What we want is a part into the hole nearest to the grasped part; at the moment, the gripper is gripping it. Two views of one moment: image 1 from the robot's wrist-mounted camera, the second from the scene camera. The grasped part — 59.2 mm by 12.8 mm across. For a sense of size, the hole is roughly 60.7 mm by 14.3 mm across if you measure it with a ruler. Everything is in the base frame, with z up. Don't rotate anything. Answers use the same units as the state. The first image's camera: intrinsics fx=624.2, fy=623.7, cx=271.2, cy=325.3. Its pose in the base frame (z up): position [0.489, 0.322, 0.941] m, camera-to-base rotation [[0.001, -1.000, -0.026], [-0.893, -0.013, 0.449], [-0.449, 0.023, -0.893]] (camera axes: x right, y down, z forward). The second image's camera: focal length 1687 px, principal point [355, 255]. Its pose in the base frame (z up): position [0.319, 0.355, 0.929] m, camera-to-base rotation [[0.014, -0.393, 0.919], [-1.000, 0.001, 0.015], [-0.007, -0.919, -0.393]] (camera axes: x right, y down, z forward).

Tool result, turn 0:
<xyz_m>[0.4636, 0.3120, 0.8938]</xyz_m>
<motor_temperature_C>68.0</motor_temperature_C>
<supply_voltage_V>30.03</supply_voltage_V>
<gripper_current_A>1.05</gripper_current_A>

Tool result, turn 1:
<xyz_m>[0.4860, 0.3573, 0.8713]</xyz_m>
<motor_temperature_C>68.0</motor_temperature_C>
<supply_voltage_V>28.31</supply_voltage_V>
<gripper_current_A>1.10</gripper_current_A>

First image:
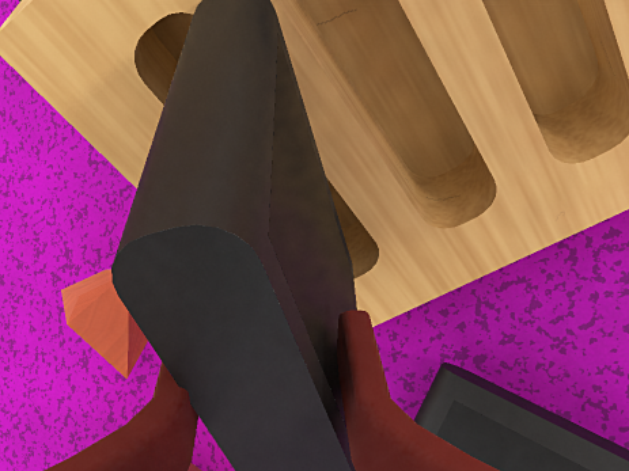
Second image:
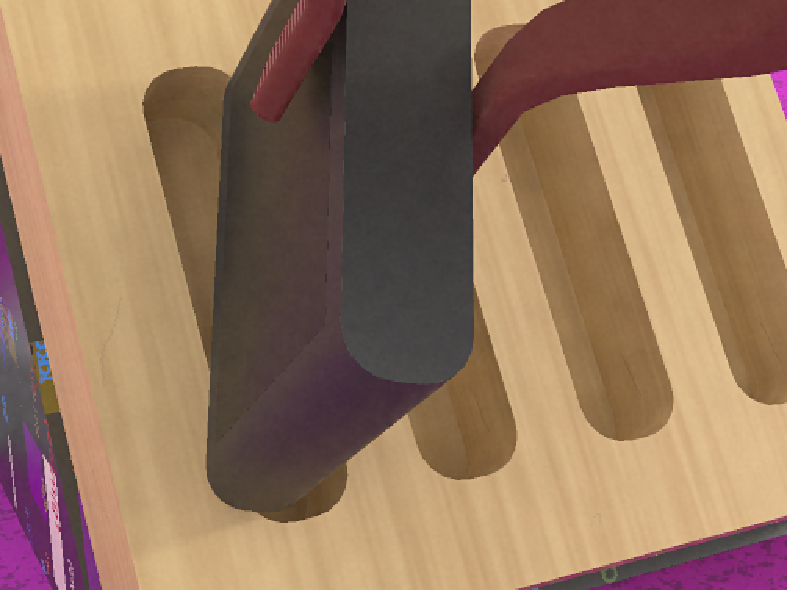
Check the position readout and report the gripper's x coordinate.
0.4860
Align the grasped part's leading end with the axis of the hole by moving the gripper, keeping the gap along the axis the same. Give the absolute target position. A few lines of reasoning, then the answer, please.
Now at [0.4860, 0.3573, 0.8713]
Move by [-0.0011, 0.0023, 0.0000]
x: 0.4860 - 0.0011 = 0.4849
y: 0.3573 + 0.0023 = 0.3596
z: 0.8713 + 0.0000 = 0.8713
Answer: [0.4849, 0.3596, 0.8713]
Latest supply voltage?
28.31 V
